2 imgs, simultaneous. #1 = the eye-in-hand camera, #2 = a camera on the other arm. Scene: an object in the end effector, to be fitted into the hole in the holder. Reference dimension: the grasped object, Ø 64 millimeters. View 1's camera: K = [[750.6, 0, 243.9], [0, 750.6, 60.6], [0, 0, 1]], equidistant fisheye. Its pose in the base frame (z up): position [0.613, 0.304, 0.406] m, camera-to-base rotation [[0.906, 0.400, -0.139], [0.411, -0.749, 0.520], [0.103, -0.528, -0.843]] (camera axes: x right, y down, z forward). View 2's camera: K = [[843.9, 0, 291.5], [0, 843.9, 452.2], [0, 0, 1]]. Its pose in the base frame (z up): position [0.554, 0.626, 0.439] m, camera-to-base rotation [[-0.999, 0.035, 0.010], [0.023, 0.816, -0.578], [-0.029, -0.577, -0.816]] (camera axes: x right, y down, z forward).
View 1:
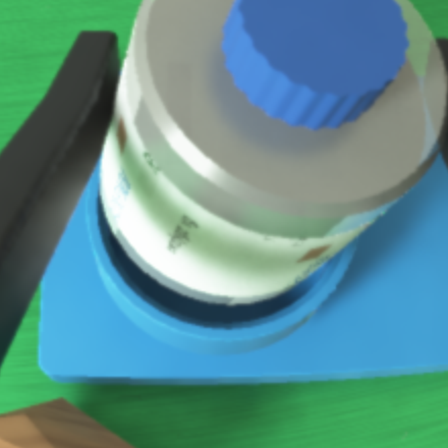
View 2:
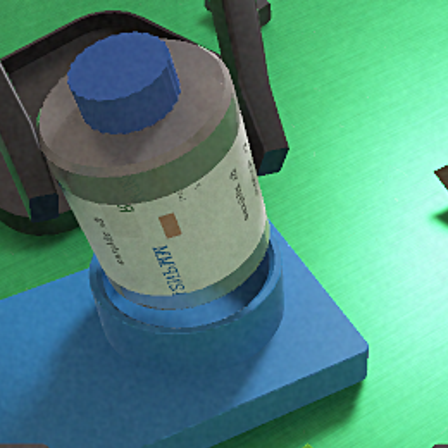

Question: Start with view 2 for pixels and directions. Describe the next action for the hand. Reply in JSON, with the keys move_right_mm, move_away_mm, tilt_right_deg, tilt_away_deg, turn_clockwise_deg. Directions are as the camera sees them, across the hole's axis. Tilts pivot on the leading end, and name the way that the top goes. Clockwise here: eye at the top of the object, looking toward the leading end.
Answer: {"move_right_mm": -1.7, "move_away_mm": 1.2, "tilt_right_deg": 9, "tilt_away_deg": 3, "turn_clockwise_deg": 0}
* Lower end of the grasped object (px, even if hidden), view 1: (222, 186)
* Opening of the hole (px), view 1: (224, 204)
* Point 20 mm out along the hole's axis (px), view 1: (231, 175)
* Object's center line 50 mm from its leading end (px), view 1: (280, 92)
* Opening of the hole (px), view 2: (185, 262)
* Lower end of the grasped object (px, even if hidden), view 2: (187, 247)
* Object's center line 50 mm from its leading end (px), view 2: (146, 138)
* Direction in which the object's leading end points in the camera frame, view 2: [0.17, 0.50, 0.85]
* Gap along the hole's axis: 8 mm
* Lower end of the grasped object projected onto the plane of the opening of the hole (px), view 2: (190, 264)
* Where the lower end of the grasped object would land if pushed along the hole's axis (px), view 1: (220, 198)
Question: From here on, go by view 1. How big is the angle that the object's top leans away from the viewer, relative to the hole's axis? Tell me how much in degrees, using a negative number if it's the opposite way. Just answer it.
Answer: 2.5
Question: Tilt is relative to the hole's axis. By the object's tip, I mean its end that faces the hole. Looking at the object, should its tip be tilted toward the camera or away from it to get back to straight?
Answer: away
